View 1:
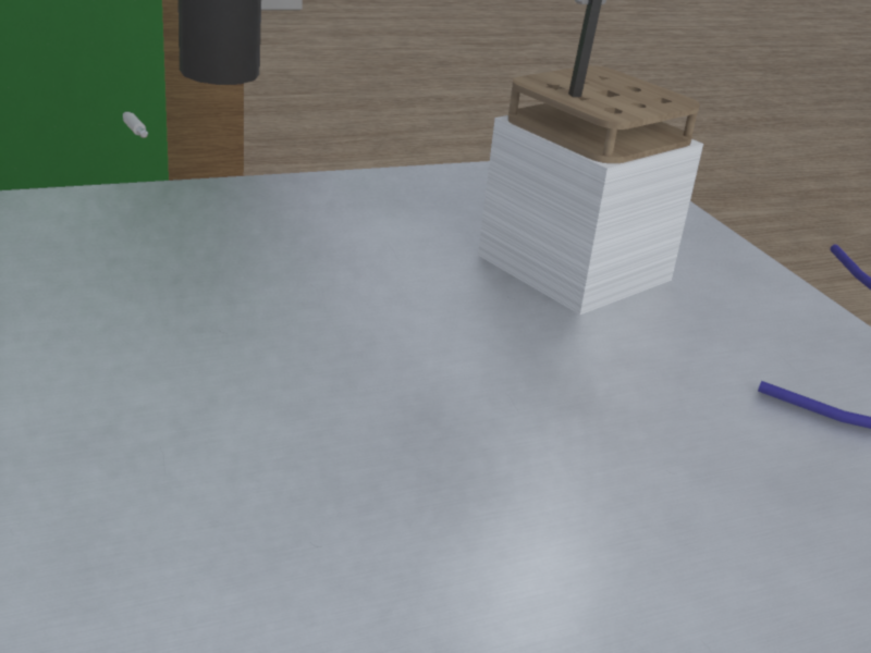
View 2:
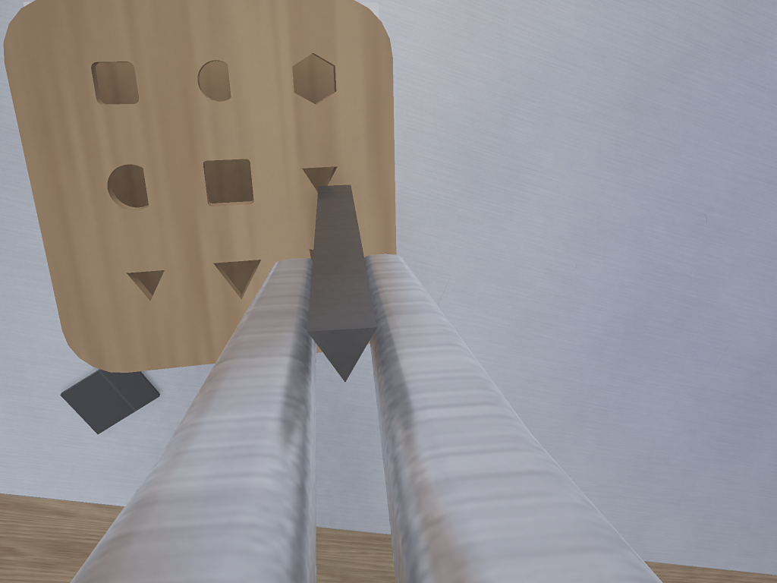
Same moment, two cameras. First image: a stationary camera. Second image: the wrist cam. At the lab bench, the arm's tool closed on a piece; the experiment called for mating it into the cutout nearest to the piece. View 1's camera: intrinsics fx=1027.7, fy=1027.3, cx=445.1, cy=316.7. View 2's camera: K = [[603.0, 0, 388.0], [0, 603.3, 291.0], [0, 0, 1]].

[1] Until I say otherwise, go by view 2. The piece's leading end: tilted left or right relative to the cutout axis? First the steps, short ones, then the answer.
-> Leading end at (335,194)
50 mm back along its center line: (338,259)
If it were straight, that would be at (372,247)
The difference has a component of 33.9 px left
At about 6.24 px/mm, that's 33.9 / 6.24 = 5.4 mm
Its back end leans asin(5.4 / 50) = 6° that way, so its leading end points right
So: right
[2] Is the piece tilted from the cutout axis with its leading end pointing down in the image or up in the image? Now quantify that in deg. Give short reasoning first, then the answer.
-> Leading end at (335,194)
50 mm back along its center line: (338,259)
If it were straight, that would be at (372,247)
The difference has a component of 10.5 px down in the image
At about 6.09 px/mm, that's 10.5 / 6.09 = 1.7 mm
Its back end leans asin(1.7 / 50) = 2° that way, so its leading end points up in the image
So: 2° up
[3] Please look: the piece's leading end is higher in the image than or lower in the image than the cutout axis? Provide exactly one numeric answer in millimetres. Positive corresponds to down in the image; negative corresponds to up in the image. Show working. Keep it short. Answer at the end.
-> Leading end at (335,194), cutout at (320,178)
Gap along the axis ≈ 0.5 mm
Pushed straight in, it lands at (334,194)
Its miss has a component of 16.6 px down in the image
Scale that way ≈ 4.27 px/mm
Offset = 16.6 / 4.27 = 3.9 mm
So: 3.9
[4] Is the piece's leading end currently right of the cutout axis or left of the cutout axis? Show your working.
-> Leading end at (335,194), cutout at (320,178)
Gap along the axis ≈ 0.5 mm
Pushed straight in, it lands at (334,194)
Its miss has a component of 13.9 px right
Scale that way ≈ 4.25 px/mm
Offset = 13.9 / 4.25 = 3.3 mm
So: right
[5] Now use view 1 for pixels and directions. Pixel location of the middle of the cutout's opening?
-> (583,98)
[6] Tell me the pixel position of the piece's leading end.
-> (574,96)
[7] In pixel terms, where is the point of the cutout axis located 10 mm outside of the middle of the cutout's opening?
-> (586,80)
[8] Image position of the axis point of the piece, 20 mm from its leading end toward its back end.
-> (581,59)
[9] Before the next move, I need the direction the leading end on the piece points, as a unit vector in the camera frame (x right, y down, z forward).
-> [-0.16, 0.90, 0.40]
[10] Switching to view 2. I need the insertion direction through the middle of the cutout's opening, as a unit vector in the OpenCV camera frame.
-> [-0.20, -0.32, 0.93]
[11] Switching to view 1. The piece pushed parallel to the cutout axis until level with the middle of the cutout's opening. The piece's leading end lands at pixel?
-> (573,97)
